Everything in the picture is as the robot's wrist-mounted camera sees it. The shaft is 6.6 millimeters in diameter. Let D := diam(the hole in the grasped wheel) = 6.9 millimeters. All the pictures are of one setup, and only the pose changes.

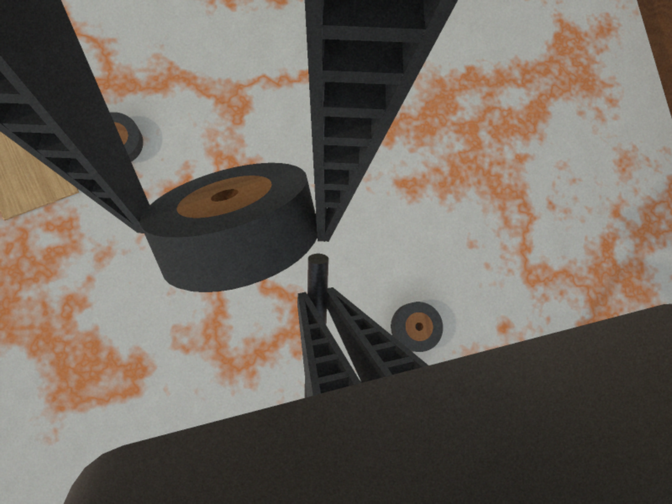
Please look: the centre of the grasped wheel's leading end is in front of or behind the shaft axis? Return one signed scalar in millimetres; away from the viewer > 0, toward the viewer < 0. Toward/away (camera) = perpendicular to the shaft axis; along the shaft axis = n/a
-20.0
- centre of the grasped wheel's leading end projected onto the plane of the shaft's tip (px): (245,297)
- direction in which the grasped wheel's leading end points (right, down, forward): [0.20, 0.85, 0.48]

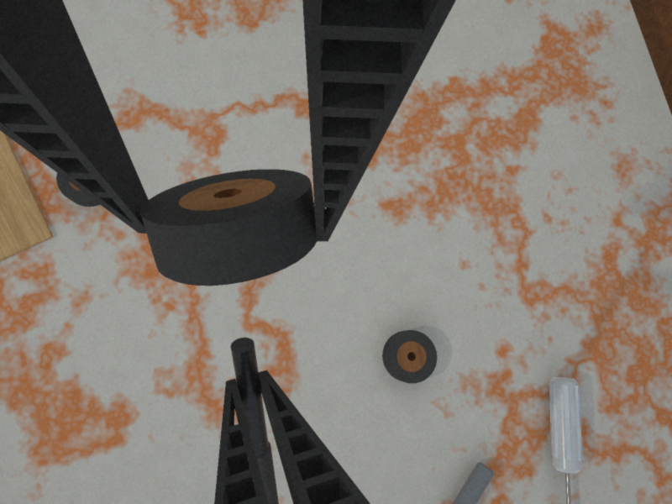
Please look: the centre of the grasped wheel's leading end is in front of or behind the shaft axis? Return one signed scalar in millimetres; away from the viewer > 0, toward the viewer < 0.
2.9
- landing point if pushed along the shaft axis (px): (252,336)
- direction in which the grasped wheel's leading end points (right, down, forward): [0.12, 0.90, 0.42]

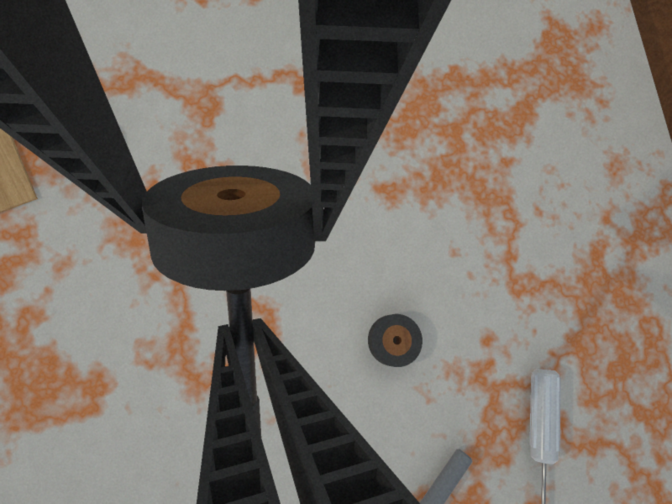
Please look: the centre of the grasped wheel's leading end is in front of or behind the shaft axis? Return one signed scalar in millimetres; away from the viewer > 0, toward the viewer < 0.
0.0
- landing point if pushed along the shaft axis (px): (238,287)
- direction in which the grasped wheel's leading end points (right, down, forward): [-0.03, 0.87, 0.49]

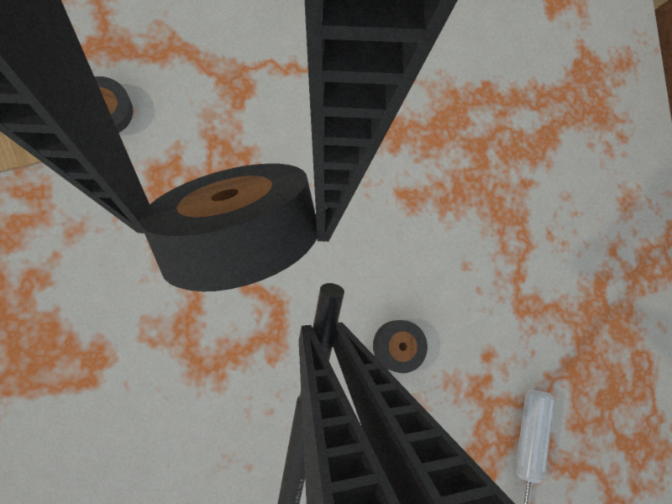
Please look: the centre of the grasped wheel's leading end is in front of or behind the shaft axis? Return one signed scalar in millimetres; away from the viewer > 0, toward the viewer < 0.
2.2
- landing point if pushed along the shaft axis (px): (239,272)
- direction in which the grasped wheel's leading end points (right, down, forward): [0.19, 0.86, 0.48]

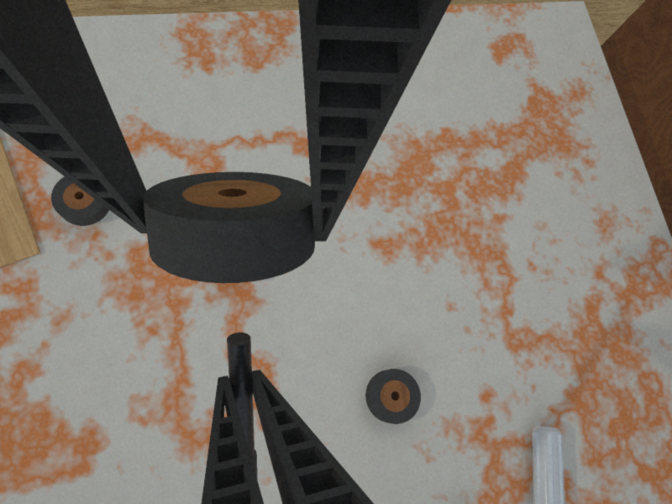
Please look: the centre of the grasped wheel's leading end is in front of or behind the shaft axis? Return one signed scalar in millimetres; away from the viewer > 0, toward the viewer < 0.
0.0
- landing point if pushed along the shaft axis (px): (238,338)
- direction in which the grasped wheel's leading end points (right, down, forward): [-0.04, 0.92, 0.39]

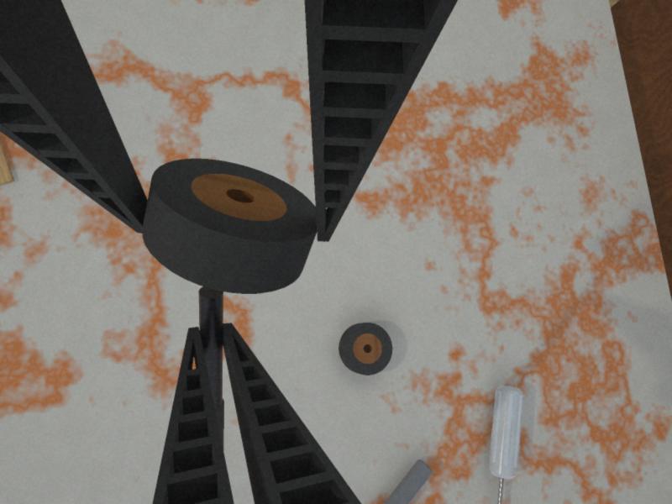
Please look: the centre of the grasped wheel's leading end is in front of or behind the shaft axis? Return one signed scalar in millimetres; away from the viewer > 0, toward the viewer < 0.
-1.6
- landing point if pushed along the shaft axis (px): (225,294)
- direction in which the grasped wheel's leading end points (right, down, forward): [-0.33, 0.83, 0.45]

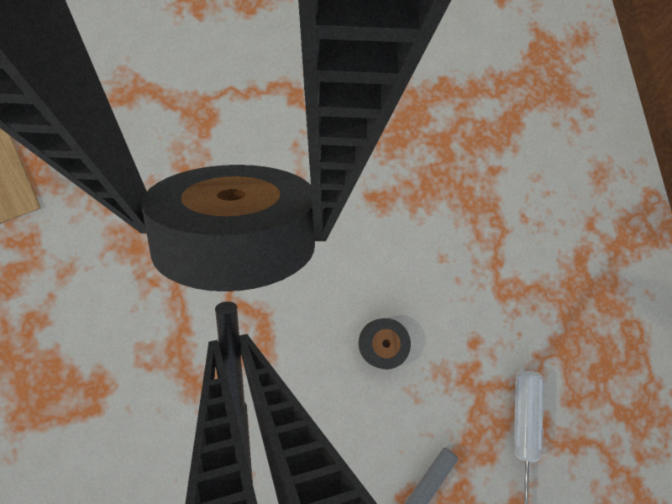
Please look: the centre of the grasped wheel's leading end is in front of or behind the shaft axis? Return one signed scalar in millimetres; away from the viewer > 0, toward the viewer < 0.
-10.8
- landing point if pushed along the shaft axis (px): (241,328)
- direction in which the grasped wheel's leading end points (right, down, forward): [-0.03, 0.86, 0.51]

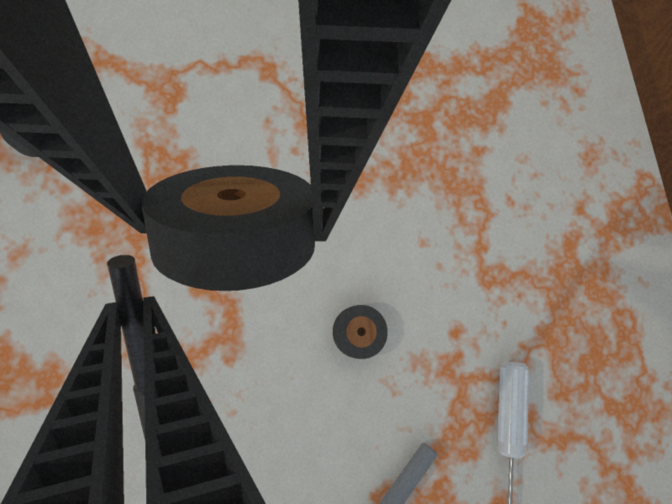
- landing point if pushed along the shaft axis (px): (235,256)
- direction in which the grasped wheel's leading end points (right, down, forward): [-0.04, 0.87, 0.50]
